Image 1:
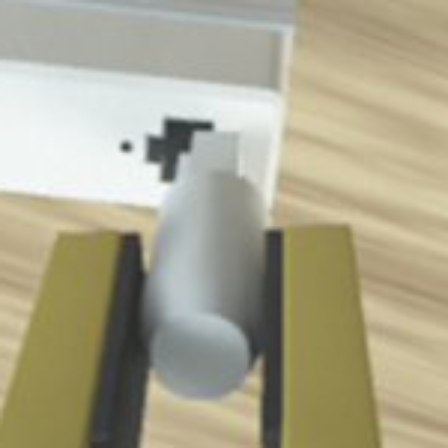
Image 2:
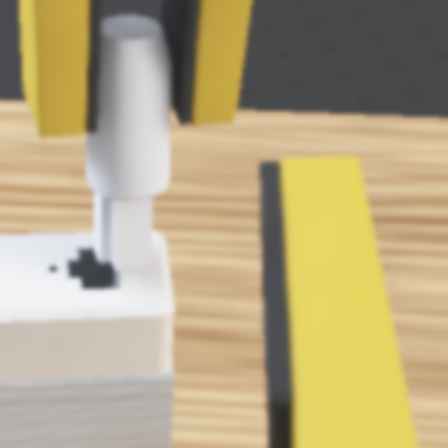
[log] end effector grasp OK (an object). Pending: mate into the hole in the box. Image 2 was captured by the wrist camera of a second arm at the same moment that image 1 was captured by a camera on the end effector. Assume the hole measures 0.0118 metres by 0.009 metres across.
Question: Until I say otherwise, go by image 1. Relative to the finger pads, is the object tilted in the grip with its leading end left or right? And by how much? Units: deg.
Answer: 0°
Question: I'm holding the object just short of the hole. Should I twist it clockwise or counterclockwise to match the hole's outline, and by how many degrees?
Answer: Clockwise, 9 degrees.
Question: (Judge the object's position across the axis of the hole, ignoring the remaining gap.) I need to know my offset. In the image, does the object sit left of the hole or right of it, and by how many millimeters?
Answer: Right of it, 5.2 mm
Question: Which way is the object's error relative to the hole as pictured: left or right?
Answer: Right
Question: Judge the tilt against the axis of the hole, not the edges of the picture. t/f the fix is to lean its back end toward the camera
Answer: false
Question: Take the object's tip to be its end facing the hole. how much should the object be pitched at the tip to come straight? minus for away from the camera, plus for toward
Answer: +11°
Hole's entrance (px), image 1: (185, 152)
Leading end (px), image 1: (220, 167)
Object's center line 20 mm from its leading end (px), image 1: (212, 240)
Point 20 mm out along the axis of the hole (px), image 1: (171, 247)
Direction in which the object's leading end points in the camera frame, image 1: [0.00, -0.47, 0.88]
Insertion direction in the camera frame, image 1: [0.03, -0.63, 0.78]
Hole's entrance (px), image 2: (98, 268)
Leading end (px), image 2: (126, 253)
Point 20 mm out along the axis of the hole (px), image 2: (99, 183)
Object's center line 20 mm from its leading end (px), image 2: (127, 157)
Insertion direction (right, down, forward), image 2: [-0.06, 0.82, 0.56]
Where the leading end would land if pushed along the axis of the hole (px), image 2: (126, 265)
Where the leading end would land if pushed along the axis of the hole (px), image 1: (221, 154)
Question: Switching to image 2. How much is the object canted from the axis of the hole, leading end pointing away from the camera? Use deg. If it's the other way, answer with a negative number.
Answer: -11
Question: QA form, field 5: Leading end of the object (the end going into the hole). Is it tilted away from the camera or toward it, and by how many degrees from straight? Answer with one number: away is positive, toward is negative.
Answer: -11°
